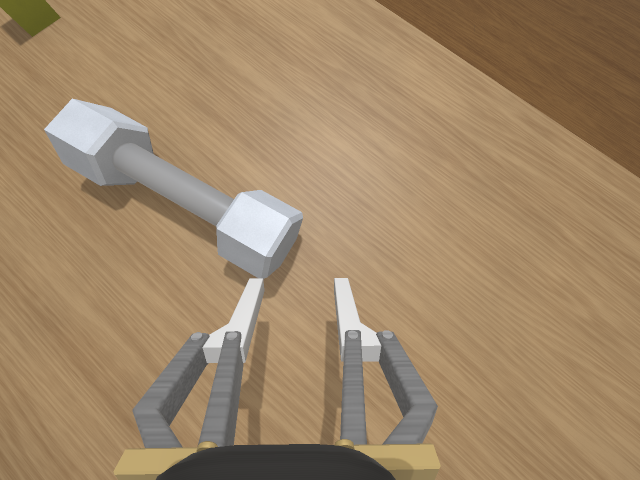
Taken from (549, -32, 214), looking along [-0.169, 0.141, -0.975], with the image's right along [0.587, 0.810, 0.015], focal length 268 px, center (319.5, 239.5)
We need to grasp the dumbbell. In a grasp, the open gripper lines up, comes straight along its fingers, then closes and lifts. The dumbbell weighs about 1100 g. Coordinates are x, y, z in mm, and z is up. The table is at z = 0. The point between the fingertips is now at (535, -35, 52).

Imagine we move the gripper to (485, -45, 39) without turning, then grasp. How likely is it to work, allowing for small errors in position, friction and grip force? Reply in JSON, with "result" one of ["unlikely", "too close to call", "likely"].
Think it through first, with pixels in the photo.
Open fingertips: (212, 233) and (275, 233)
Their height above the table: 39 mm
Way in: a finger hits the dumbbell at (273, 249).
Answer: {"result": "unlikely"}

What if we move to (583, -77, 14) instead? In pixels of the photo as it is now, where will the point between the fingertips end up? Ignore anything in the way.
(291, 381)

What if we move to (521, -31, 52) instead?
(290, 261)
